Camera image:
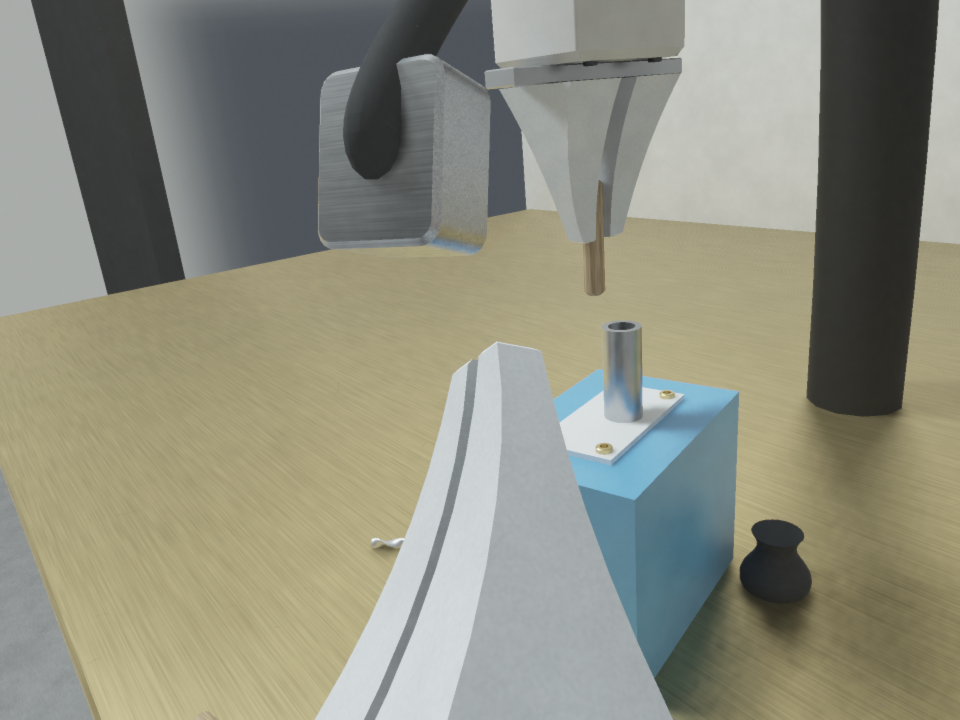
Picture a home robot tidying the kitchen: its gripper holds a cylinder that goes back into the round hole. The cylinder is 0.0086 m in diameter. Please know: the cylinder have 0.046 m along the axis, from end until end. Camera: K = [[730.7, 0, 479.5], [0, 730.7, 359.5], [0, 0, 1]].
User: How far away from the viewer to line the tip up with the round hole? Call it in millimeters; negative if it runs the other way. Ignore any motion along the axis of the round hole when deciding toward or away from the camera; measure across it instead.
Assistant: -11
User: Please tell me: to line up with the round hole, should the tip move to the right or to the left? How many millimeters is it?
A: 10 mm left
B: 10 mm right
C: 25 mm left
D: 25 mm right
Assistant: B
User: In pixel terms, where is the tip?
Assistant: (594, 294)
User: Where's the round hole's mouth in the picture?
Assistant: (621, 326)
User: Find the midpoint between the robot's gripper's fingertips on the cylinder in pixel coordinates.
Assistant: (596, 238)
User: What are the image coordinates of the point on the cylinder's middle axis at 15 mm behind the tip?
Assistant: (593, 257)
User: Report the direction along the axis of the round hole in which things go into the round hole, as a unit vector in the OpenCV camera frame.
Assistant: [0.08, 0.94, 0.33]
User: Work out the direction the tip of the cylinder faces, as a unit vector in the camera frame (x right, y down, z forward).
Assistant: [0.08, 0.94, 0.33]
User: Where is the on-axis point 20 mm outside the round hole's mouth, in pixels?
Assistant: (620, 276)
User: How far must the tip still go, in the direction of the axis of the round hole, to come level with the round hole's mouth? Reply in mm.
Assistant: 10 mm
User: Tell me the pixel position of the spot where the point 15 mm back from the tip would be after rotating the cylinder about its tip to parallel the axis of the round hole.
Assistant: (593, 257)
